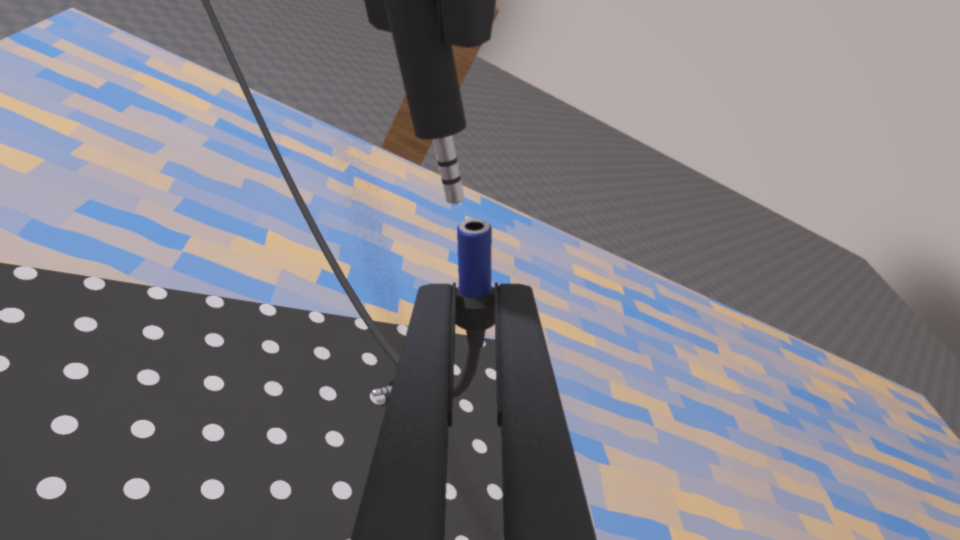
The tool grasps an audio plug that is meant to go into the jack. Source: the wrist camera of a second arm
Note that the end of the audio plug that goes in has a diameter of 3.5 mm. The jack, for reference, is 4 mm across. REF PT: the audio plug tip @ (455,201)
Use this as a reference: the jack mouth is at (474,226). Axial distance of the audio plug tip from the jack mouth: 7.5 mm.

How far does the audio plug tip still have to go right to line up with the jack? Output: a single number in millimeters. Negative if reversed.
+3
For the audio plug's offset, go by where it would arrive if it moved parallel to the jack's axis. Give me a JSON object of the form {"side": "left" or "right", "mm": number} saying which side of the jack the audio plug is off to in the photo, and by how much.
{"side": "left", "mm": 3}
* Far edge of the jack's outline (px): (474,221)
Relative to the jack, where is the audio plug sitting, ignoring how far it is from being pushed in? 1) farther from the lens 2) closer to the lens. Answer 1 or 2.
2
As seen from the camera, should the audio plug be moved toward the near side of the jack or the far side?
far
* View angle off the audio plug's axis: 66°
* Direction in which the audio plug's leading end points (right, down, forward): [0.17, 0.84, 0.51]
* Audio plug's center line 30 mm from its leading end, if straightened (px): (450,33)
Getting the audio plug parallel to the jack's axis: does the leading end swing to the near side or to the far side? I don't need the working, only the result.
Far side
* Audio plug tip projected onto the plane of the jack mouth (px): (456,236)
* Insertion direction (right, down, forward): [0.01, 0.84, 0.54]
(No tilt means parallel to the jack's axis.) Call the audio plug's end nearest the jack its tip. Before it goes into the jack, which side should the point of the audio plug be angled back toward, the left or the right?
It should be angled back toward the left.
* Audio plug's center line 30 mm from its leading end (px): (421,35)
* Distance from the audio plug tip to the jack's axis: 5 mm
